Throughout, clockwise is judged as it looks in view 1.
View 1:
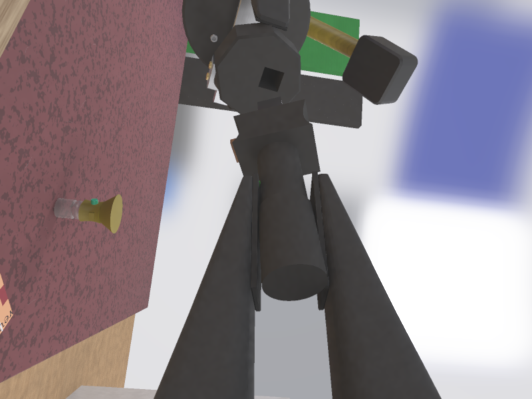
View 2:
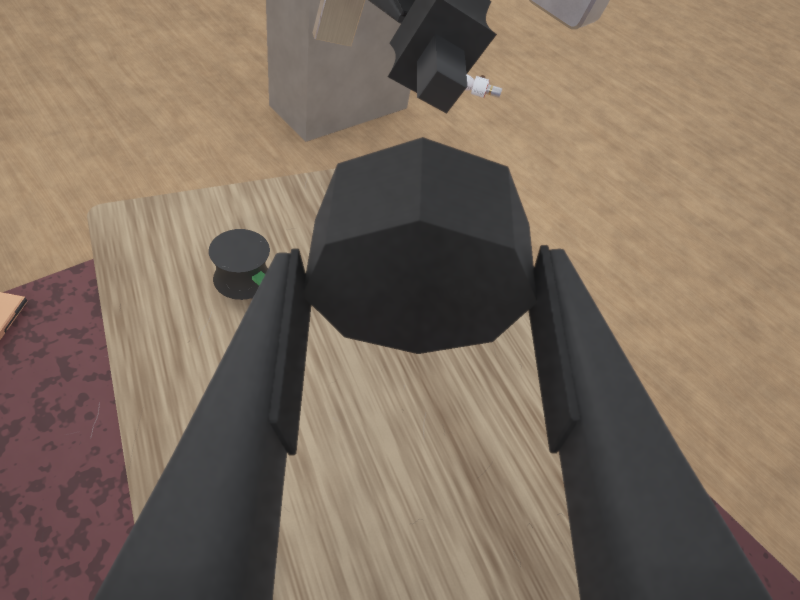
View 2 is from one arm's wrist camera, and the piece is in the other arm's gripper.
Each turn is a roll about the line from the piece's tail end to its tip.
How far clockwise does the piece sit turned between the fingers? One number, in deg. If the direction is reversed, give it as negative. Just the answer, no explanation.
-10.5
